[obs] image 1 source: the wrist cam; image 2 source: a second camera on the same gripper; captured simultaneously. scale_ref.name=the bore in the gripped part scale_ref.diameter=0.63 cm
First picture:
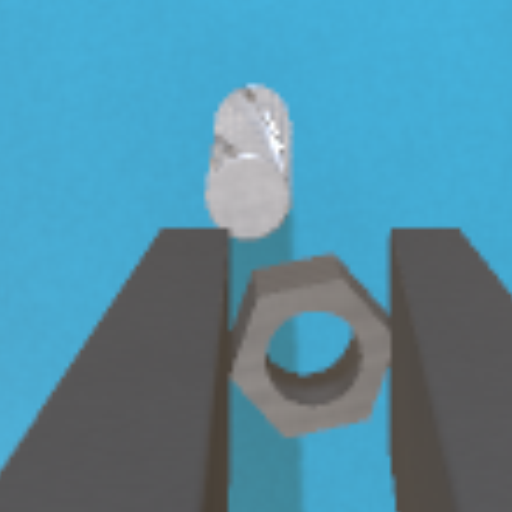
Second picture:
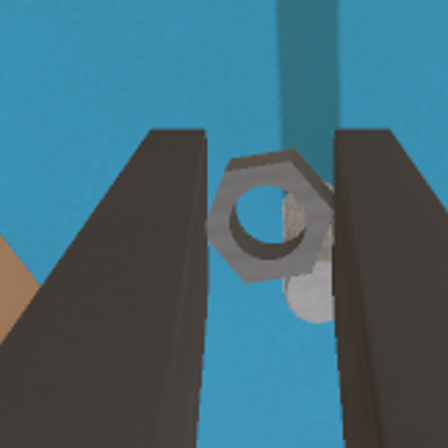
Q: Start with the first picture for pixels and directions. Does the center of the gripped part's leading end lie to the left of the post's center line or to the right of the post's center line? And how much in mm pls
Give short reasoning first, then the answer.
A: Leading end at x=305, y=328, post at x=248, y=198
Gap along the axis ≈ 1.7 mm
Pushed straight on, it lands at x=305, y=320
Its miss has a component of 57.7 px to the right
Scale that way ≈ 14.67 px/mm
Offset = 57.7 / 14.67 = 3.9 mm
So: Right, 3.9 mm

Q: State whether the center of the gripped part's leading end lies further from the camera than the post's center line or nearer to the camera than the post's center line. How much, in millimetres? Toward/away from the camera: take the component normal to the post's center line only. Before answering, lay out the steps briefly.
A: The first picture: leading end at x=305, y=328, post at x=248, y=198
The second picture: leading end at x=273, y=207, post at x=318, y=292
Let g be the gap along the axis, d the offset away from the first picture's camera, and s the offset to the right in the first picture
s ≈ 3.9 mm
In the first picture it looks 8.2 mm out along the axis: 0.25 g + 0.97 d - 0.05 s = 8.2
In the second picture it looks -7.4 mm out along the axis: 0.36 g - 0.93 d - 0.07 s = -7.4
Solving: g = 1.5 mm, d = 8.3 mm
So: Further, 8.3 mm

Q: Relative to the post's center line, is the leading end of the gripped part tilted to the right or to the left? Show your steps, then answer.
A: Leading end at x=305, y=328
10 mm back along its center line: x=322, y=390
If it were straight, that would be at x=307, y=380
The difference has a component of 14.4 px to the right
At about 16.07 px/mm, that's 14.4 / 16.07 = 0.9 mm
Its rear end leans asin(0.9 / 10) = 5° that way, so its leading end points to the left
So: Left
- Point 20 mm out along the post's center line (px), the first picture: x=242, y=287
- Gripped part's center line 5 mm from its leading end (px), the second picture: x=267, y=222
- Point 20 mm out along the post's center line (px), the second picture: x=324, y=386
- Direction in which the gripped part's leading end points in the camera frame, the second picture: [0.09, -0.21, 0.97]
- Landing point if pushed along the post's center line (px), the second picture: x=273, y=201

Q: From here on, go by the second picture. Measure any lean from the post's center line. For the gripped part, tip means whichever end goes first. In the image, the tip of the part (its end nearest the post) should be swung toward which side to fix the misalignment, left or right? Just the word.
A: left

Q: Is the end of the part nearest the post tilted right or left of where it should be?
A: right
